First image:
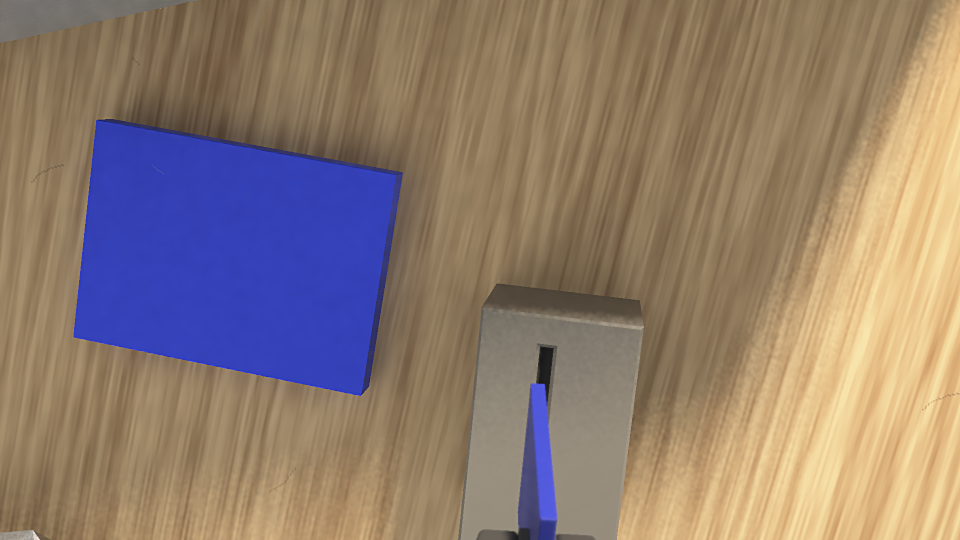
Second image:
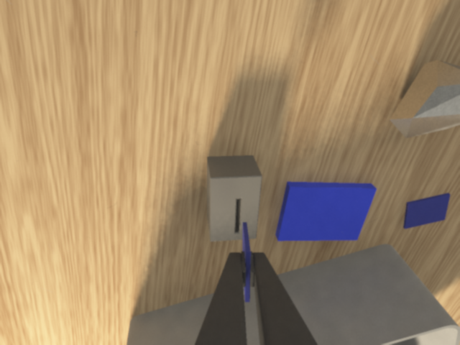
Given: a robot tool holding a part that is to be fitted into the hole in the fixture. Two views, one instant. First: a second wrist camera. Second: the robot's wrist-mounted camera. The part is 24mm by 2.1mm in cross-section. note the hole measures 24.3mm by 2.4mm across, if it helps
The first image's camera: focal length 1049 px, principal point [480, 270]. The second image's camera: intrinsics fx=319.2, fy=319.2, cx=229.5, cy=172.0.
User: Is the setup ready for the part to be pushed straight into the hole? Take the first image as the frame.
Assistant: Not yet. Swing the part's back end 9 deg left and 15 deg closer to the camera, pivoting on its leading end. Shift the part 0.0010 m farther from the camera. Then slide it straight in.
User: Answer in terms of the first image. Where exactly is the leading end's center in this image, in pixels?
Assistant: [530, 449]
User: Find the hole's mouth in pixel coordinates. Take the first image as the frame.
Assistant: [539, 415]
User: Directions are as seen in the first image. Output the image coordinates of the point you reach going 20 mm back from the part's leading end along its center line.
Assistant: [536, 533]
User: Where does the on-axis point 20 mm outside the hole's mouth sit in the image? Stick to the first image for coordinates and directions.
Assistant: [530, 451]
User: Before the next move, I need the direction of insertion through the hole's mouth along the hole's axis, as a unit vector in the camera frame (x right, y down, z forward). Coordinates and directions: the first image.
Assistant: [0.12, -0.15, 0.98]
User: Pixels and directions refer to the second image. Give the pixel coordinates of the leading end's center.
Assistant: [244, 243]
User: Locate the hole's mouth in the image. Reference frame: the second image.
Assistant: [238, 216]
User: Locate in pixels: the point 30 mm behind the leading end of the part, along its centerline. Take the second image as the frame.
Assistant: [247, 275]
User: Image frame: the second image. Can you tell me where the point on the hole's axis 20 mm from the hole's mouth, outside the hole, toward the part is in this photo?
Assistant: [244, 239]
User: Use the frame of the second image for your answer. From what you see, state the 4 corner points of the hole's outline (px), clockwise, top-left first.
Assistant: [236, 199], [241, 199], [239, 232], [235, 233]
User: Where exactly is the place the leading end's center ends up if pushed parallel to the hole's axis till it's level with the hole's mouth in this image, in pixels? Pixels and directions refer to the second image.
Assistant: [238, 218]
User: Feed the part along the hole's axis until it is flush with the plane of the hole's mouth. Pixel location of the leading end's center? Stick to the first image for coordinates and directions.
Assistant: [539, 409]
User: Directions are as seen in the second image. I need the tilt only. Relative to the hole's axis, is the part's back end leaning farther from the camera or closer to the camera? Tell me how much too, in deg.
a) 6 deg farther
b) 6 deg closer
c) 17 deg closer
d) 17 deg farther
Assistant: c
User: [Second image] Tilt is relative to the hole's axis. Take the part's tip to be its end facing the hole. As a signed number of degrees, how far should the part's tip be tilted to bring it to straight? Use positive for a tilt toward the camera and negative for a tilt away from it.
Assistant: +17°
